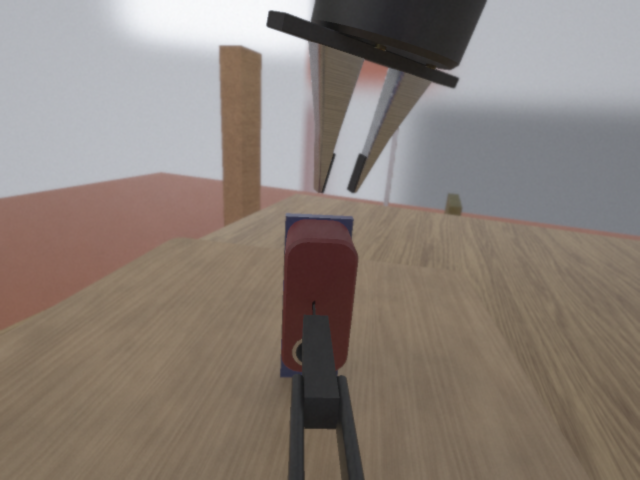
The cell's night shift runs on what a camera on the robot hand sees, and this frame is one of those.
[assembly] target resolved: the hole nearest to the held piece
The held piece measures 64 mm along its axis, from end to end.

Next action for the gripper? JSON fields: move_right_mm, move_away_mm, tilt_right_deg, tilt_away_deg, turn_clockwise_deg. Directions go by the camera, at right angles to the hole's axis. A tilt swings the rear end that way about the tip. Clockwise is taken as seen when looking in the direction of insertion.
{"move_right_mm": 0.0, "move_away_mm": 0.0, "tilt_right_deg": 0, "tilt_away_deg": 0, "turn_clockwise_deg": 0}
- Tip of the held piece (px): [313, 308]
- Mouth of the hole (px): [313, 306]
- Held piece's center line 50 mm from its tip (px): [318, 382]
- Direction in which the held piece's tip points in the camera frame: [-0.02, -0.32, 0.95]
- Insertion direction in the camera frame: [-0.02, -0.32, 0.95]
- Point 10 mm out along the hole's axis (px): [314, 316]
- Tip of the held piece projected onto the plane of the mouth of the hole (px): [313, 306]
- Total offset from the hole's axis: 0 mm
